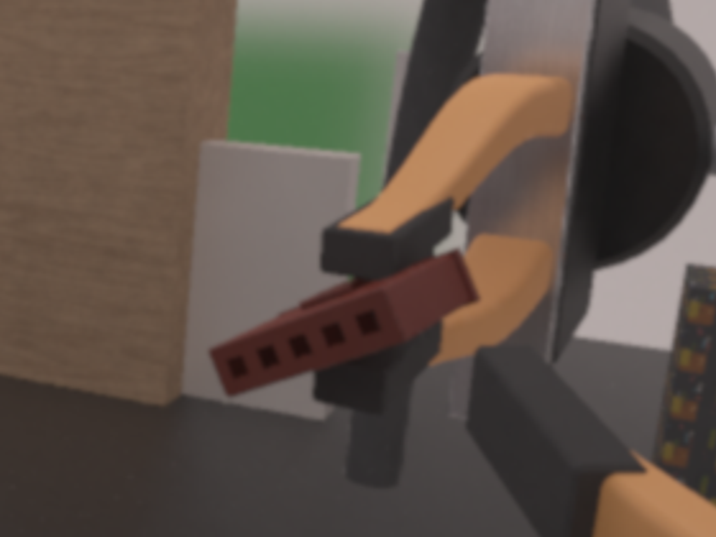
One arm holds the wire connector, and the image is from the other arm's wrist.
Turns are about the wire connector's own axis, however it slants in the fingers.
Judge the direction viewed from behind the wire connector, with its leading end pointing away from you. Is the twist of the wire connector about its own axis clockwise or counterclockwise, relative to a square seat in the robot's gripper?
Clockwise
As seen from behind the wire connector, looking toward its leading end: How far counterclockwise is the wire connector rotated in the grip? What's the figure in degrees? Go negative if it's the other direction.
-29
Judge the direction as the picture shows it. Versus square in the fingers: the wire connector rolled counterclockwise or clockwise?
Counterclockwise
